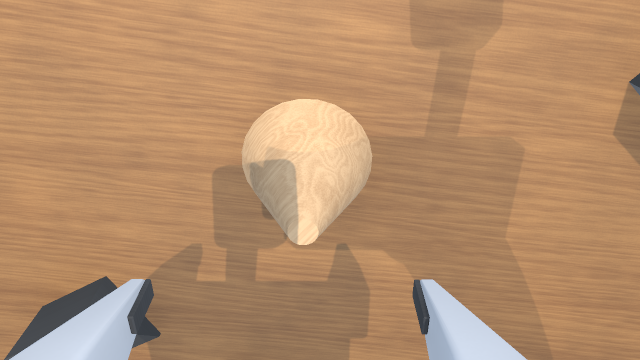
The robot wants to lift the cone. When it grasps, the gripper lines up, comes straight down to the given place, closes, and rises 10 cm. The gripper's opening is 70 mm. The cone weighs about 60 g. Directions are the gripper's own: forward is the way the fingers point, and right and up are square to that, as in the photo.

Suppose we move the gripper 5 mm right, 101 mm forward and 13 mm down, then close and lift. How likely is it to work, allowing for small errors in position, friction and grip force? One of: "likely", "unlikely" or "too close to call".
too close to call

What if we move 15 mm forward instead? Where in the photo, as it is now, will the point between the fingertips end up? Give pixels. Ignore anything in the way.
(286, 253)

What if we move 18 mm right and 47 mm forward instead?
(343, 198)
